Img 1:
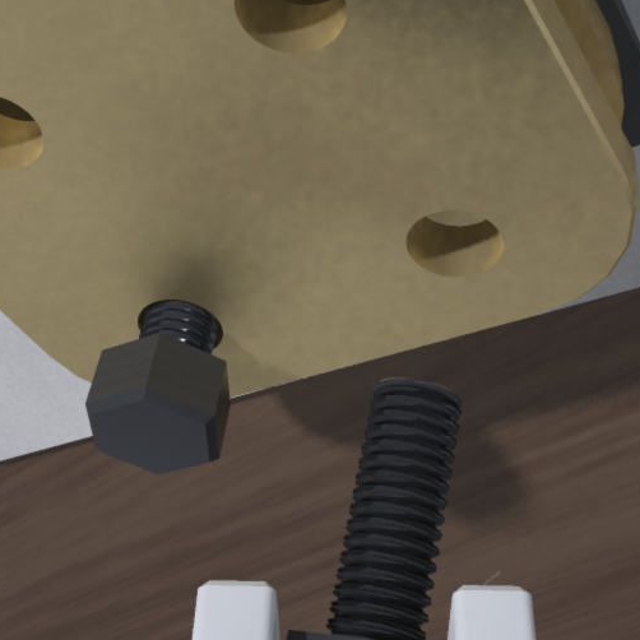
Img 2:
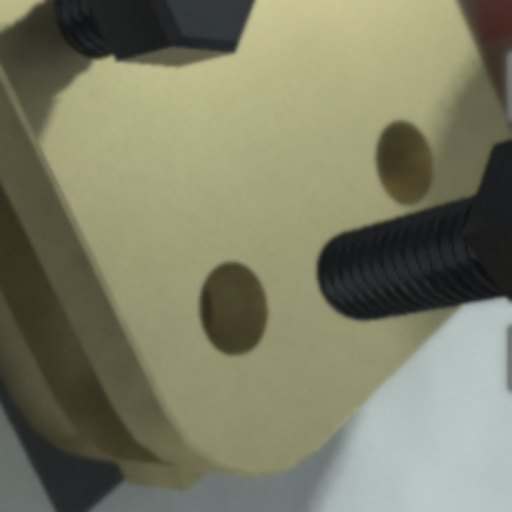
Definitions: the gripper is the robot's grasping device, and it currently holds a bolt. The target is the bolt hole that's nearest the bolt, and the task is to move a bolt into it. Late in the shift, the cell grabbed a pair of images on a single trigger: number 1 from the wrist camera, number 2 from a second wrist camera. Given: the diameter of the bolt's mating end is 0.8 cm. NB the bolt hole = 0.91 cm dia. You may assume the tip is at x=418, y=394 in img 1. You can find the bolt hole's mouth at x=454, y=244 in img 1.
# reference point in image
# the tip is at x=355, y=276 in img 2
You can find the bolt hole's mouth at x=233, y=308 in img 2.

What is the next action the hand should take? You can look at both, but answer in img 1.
Tilt the bolt's tail end 6° right and 16° toward the camera, pivoting on its tip. Shift the bolt 2.5 mm right and 2.6 mm toward the camera. Then push it straight in.
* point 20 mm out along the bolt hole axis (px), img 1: x=446, y=423
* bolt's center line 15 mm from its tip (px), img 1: x=386, y=572
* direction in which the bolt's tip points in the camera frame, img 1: [0.21, -0.84, 0.51]
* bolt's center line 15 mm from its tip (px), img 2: x=487, y=246
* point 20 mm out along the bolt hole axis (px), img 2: x=428, y=303
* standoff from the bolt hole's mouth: 15.4 mm
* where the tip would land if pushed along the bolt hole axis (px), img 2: x=212, y=283
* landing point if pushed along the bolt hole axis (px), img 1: x=427, y=261
